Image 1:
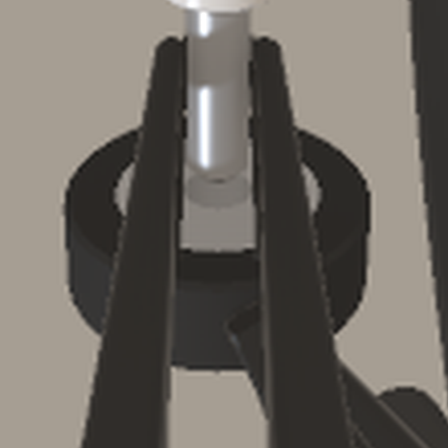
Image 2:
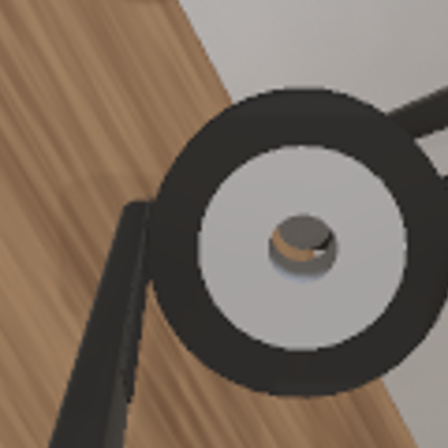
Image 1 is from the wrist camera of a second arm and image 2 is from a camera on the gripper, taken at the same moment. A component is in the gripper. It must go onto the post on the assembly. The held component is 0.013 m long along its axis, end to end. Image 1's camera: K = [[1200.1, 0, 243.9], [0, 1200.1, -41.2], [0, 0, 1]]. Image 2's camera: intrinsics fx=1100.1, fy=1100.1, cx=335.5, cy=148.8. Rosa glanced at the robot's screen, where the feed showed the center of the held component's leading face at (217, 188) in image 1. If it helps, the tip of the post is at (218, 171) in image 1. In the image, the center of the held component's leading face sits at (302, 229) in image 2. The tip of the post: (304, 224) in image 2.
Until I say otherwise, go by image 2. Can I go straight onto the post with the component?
Yes. It's lined up and straight, so guide it straight on.
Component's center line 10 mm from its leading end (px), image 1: (217, 249)
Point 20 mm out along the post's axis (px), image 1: (218, 292)
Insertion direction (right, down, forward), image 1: [0.01, -0.92, -0.39]
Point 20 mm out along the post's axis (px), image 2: (305, 255)
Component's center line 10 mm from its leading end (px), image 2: (302, 244)
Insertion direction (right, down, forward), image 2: [-0.04, -0.13, 0.99]
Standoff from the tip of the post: 2.9 mm
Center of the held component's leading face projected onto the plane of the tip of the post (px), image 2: (301, 225)
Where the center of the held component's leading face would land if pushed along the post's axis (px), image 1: (217, 170)
